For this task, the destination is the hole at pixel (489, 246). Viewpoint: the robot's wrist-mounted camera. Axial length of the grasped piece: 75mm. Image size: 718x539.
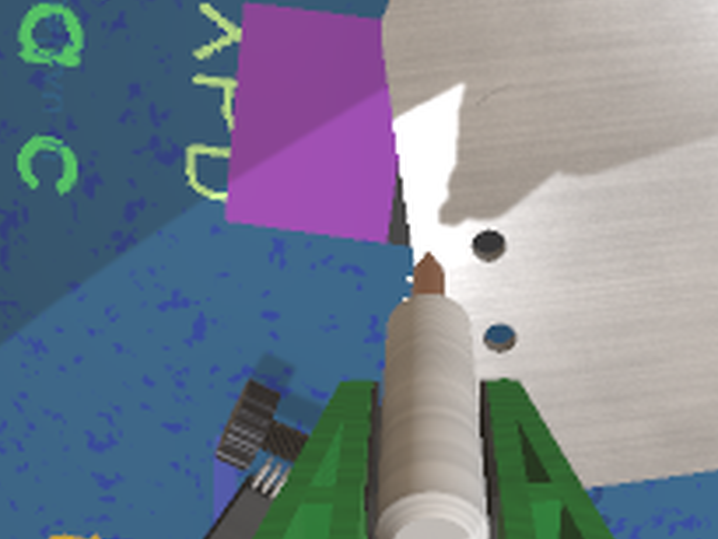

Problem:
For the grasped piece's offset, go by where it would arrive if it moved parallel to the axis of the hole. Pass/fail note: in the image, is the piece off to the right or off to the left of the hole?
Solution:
Off to the left
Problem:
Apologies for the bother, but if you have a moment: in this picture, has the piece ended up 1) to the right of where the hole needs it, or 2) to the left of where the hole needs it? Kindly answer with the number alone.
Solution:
2
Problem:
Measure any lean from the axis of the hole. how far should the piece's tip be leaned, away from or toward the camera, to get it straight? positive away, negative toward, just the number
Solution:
+3°
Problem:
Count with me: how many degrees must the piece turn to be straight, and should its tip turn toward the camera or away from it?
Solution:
3 degrees, away from the camera.
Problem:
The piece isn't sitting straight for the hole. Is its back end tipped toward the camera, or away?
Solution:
Away
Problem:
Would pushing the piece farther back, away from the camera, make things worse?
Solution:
No
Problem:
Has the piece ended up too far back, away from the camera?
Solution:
No
